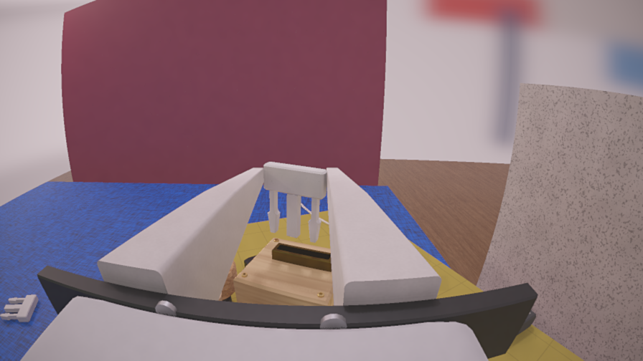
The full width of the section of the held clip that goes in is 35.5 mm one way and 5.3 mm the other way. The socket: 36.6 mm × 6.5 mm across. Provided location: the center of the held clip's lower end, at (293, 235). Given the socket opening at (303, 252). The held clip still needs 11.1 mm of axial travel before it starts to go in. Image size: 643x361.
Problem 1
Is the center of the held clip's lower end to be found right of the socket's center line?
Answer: No

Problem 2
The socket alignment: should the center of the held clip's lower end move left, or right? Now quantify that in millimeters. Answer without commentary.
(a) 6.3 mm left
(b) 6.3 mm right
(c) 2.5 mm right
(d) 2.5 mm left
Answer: b

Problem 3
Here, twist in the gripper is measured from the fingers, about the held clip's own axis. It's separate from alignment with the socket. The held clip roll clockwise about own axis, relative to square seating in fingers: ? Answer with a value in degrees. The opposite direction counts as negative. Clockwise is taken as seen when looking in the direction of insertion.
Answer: +21

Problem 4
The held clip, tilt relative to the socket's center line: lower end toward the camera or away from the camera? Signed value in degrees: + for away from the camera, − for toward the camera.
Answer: 0

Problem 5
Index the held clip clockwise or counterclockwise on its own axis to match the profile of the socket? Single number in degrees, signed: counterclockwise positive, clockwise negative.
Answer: +3
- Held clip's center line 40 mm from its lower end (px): (294, 176)
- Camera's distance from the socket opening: 18.6 cm
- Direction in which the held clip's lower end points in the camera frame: [-0.05, 0.95, 0.30]
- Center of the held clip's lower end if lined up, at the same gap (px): (303, 237)
